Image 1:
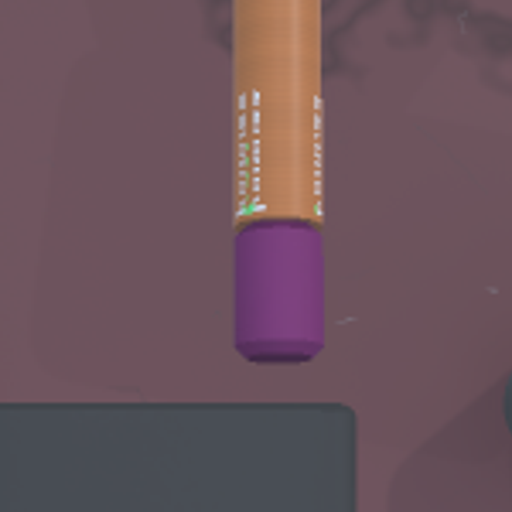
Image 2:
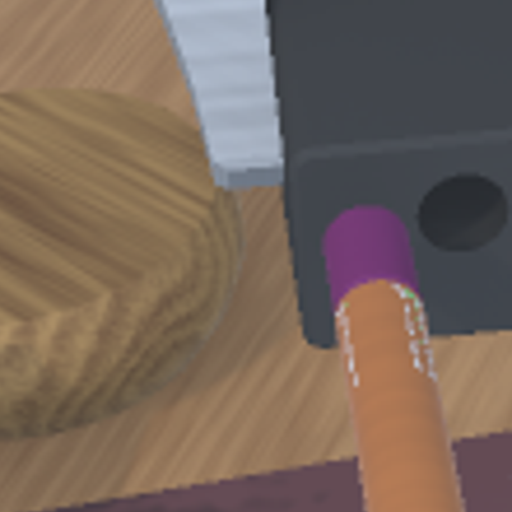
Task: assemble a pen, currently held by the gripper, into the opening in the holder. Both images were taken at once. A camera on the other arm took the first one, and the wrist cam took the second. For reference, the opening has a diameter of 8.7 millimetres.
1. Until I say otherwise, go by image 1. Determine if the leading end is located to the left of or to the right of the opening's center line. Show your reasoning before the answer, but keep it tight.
Leading end at (279, 358), opening at (168, 415)
Gap along the axis ≈ 4.8 mm
Pushed straight in, it lands at (279, 411)
Its miss has a component of 111.6 px to the right
Scale that way ≈ 11.33 px/mm
Offset = 111.6 / 11.33 = 9.8 mm
=> right

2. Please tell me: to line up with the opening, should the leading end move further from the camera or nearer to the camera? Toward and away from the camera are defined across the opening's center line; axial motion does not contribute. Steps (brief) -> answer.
Image 1: leading end at (279, 358), opening at (168, 415)
Image 2: leading end at (364, 235), opening at (463, 214)
Let g be the gap along the axis, d the offset away from image 1's camera, and s the offset to the right in image 1
s ≈ 9.9 mm
In image 1 it looks 5.0 mm out along the axis: 0.99 g - 0.14 d = 5.0
In image 2 it looks -0.2 mm out along the axis: 0.6 g + 0.78 d - 0.17 s = -0.2
Solving: g = 4.8 mm, d = -1.8 mm
=> further

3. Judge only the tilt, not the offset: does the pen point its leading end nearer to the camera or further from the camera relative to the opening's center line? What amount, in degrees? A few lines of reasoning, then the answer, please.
Leading end at (279, 358)
20 mm back along its center line: (277, 138)
If it were straight, that would be at (277, 138)
The difference has a component of 0.0 px nearer to the camera
At about 3.37 px/mm, that's 0.0 / 3.37 = 0.0 mm
Its rear end leans asin(0.0 / 20) = 0° that way
=> 0°

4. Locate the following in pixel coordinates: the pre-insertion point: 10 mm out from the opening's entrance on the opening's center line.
(168, 304)

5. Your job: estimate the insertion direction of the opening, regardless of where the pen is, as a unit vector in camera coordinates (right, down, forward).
[0.00, 0.99, -0.14]

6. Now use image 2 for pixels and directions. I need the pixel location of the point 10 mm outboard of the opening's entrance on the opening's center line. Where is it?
(478, 279)

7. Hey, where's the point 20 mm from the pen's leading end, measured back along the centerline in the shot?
(390, 376)

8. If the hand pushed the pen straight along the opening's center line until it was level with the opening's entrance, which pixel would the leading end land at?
(359, 204)

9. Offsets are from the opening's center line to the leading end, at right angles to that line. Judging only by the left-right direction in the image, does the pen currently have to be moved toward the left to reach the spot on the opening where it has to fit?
No

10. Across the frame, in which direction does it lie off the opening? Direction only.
left
